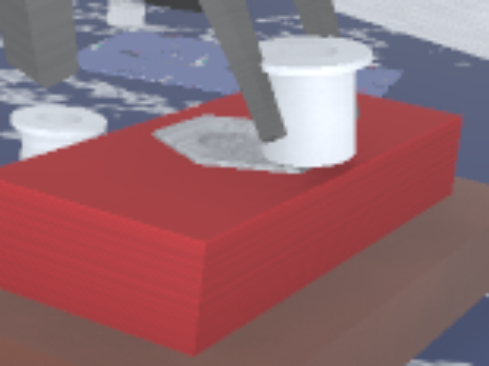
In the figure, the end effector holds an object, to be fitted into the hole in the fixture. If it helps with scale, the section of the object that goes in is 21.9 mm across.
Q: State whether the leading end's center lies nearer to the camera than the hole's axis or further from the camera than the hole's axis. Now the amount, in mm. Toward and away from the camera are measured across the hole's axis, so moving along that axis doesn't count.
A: Hard to tell from this view: probably between 14.0 mm nearer and 2.0 mm nearer. I'd look again from closer, or from another side.

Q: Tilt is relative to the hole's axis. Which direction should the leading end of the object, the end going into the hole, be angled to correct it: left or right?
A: left

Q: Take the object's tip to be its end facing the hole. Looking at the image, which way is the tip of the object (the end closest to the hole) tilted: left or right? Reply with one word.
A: right
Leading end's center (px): [308, 151]
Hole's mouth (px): [248, 140]
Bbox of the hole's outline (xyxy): [198, 125, 299, 155]
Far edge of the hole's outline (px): [251, 126]
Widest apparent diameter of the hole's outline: 101 px
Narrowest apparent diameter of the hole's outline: 27 px
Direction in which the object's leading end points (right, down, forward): [0.02, 0.97, 0.25]
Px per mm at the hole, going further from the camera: 1.1
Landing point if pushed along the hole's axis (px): [307, 158]
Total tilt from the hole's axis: 7°
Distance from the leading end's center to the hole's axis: 17.6 mm
